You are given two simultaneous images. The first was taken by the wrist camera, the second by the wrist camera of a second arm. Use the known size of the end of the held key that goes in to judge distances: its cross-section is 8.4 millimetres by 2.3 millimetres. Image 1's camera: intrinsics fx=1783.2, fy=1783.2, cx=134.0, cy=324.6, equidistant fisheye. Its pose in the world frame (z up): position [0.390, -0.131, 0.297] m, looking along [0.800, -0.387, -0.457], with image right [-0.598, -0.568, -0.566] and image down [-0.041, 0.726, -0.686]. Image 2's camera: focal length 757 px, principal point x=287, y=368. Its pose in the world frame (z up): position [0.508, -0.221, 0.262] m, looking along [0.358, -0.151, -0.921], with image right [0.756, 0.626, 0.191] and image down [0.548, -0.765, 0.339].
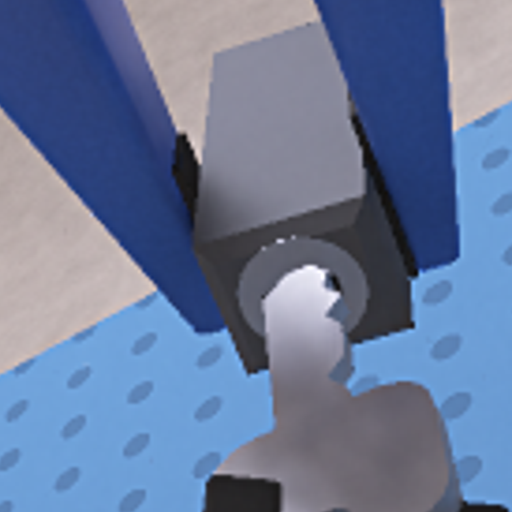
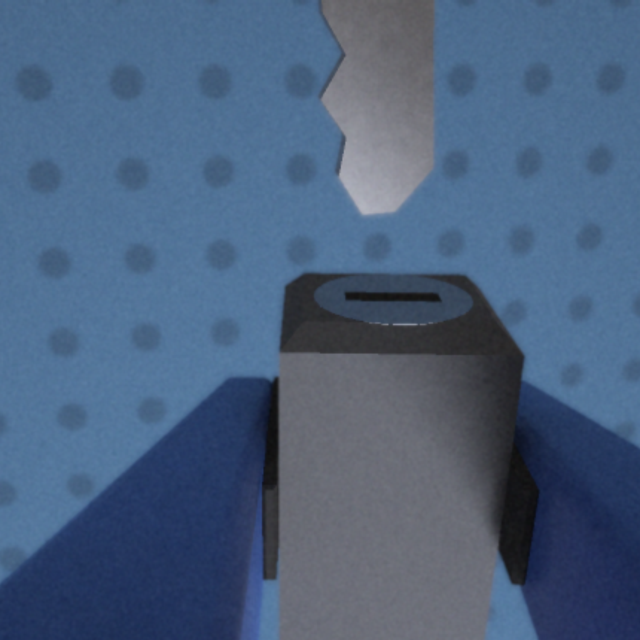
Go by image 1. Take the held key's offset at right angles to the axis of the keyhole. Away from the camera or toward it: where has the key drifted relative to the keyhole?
Toward it

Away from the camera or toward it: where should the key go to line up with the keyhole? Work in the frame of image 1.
Away from it

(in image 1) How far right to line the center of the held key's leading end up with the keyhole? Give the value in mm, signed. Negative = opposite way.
0.0

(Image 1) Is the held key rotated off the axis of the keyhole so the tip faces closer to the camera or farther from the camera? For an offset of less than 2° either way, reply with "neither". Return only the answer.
Farther

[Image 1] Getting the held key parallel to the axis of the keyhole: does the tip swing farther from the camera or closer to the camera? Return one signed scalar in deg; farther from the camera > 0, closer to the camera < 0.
-3
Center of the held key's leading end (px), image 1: x=303, y=278
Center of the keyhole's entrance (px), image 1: x=302, y=293
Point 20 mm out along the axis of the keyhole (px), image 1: x=301, y=396
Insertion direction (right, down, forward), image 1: [0.08, -0.54, 0.84]
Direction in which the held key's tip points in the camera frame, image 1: [0.02, -0.49, 0.87]
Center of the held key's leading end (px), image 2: x=376, y=209
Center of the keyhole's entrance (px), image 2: x=392, y=297
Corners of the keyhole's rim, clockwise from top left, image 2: x=344, y=292, x=437, y=293, x=442, y=302, x=345, y=301
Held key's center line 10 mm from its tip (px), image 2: x=372, y=72
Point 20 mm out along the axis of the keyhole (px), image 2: x=407, y=61
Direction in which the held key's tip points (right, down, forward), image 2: [0.08, 0.90, 0.42]
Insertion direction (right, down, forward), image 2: [0.00, 0.91, 0.41]
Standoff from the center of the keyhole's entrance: 9.5 mm
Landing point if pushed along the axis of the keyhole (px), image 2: x=370, y=324
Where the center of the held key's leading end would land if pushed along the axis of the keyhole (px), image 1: x=303, y=233
